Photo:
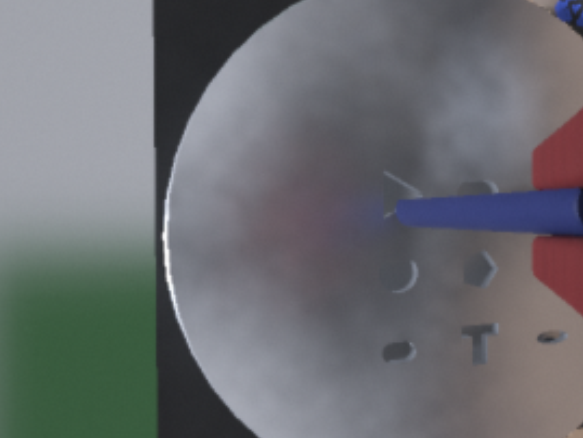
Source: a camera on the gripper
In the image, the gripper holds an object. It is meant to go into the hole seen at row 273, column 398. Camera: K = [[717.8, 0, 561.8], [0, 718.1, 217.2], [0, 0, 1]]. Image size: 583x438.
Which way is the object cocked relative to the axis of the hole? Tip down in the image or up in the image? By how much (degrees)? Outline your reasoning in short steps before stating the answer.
Tip at (412, 209)
50 mm back along its center line: (503, 208)
If it were straight, that would be at (506, 205)
The difference has a component of 3.2 px down in the image
At about 6.4 px/mm, that's 3.2 / 6.4 = 0.5 mm
Its tail end leans asin(0.5 / 50) = 1° that way, so its tip points up in the image
Answer: 1° up
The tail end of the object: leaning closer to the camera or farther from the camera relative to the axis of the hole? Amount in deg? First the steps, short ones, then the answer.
If it were straight, the object would be seen about 17° from end-on
It's seen about 16° from end-on
Its tail end leans 17 - 16 = 1° closer to the camera, so its tip points farther from the camera
Answer: 1° closer
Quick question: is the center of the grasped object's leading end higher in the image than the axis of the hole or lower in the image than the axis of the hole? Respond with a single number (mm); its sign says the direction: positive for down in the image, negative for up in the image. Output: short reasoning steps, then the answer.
Tip at (412, 209), hole at (398, 273)
Gap along the axis ≈ 3.0 mm
Pushed straight in, it lands at (408, 210)
Its miss has a component of 63.9 px up in the image
Scale that way ≈ 4.55 px/mm
Offset = 63.9 / 4.55 = 14.0 mm
Answer: -14.0
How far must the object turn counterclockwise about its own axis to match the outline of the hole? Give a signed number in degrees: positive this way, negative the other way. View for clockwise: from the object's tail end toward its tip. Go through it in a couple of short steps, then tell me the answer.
Across its tip, its midline runs from (411, 196) to (412, 223)
Matched to the hole, that would run from (411, 196) to (412, 223)
So it's rolled about 0°
Answer: 0
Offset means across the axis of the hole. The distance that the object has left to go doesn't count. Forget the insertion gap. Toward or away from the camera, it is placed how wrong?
Too far away from the camera
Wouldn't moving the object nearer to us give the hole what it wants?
Yes
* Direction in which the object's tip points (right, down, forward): [-0.47, 0.00, 0.88]
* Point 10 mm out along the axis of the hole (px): (411, 276)
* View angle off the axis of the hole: 16°
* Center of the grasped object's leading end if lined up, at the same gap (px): (402, 274)
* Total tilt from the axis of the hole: 1°
